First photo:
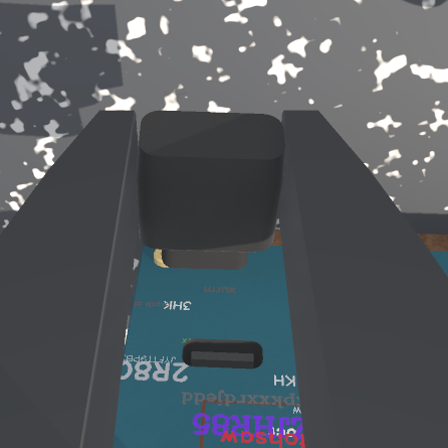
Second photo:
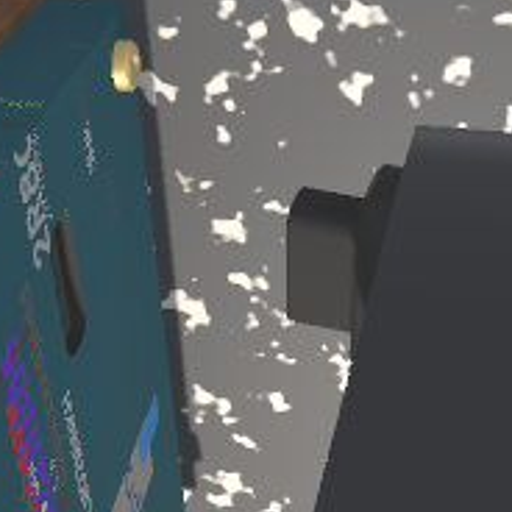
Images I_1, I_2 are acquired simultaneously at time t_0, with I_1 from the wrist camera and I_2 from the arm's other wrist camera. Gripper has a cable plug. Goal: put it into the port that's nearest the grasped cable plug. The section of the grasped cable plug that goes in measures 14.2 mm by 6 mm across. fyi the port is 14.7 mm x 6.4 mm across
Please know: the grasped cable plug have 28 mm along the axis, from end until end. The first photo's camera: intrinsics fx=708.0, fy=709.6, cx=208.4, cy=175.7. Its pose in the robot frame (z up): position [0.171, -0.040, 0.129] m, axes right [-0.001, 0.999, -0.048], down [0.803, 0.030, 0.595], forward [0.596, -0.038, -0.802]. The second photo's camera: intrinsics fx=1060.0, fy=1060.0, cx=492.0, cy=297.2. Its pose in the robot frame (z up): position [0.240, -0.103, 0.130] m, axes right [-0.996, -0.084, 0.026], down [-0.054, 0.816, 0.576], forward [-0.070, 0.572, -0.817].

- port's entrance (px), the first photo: (222, 353)
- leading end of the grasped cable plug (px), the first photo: (204, 255)
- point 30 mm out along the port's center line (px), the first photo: (224, 227)
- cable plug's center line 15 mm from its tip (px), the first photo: (208, 194)
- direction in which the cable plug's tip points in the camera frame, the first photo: [-0.04, 0.69, 0.72]
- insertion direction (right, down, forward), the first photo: [0.00, 0.80, 0.60]
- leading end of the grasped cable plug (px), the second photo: (294, 254)
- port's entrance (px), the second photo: (68, 286)
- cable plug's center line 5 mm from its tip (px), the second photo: (343, 264)
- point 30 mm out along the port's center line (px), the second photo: (378, 303)
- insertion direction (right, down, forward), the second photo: [-1.00, -0.05, -0.07]
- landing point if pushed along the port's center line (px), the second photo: (72, 242)
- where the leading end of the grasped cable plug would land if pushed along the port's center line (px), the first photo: (204, 340)
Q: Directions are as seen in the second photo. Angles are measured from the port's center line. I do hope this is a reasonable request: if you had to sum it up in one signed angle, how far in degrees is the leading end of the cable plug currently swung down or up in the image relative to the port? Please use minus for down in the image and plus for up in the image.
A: +8°
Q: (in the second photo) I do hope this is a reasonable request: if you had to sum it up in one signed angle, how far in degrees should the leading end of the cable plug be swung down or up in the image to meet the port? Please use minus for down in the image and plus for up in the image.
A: -8°
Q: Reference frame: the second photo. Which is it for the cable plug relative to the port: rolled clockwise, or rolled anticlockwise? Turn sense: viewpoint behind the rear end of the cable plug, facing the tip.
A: anticlockwise
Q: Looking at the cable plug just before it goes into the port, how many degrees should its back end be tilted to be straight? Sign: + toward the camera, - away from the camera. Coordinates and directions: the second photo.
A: -6°
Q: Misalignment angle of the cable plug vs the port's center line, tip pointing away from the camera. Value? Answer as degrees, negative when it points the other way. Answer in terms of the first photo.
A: +10
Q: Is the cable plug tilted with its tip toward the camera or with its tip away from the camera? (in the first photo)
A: It's tilted 10° with its tip away from the camera.
